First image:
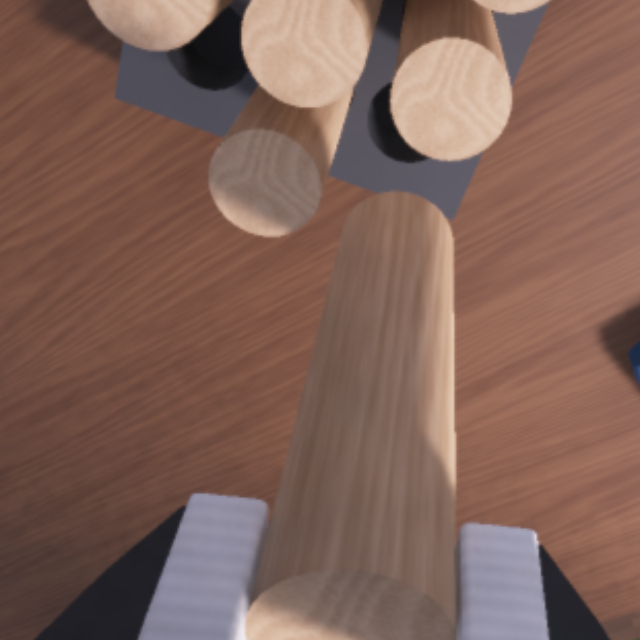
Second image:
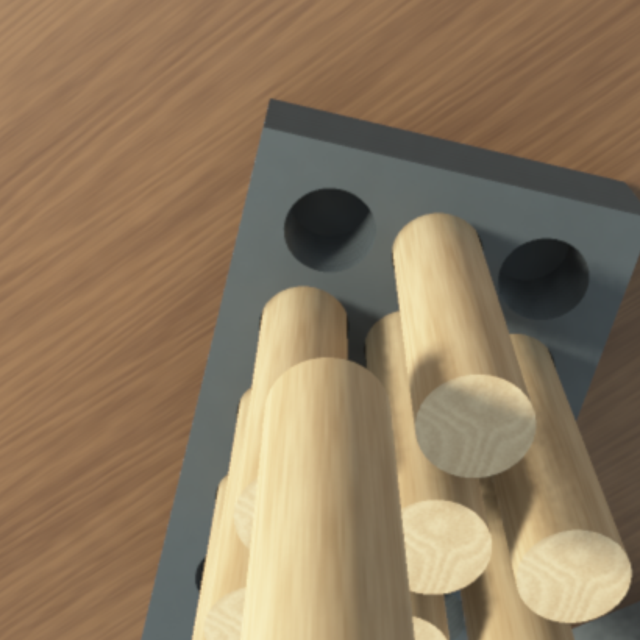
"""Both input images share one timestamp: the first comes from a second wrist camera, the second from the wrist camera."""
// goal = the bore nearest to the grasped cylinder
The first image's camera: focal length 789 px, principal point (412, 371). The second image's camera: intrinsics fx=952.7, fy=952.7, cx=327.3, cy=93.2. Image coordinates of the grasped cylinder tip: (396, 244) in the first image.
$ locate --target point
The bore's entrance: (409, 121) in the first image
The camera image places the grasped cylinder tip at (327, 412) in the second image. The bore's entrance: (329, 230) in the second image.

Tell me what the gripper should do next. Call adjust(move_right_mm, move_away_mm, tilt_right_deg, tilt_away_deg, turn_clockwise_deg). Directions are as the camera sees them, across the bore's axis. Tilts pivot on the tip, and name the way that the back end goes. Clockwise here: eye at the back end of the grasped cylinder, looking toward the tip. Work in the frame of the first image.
adjust(0.2, 0.0, 1, 0, 0)
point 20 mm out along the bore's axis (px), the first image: (406, 153)
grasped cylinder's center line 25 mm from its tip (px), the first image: (387, 327)
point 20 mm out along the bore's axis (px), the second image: (329, 276)
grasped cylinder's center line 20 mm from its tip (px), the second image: (327, 509)
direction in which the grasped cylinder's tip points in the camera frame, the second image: [0.00, -0.28, 0.96]
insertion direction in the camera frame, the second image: [0.01, -0.29, 0.96]
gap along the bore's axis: 61.5 mm
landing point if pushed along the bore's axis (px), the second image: (330, 230)
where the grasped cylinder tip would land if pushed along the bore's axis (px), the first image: (408, 121)
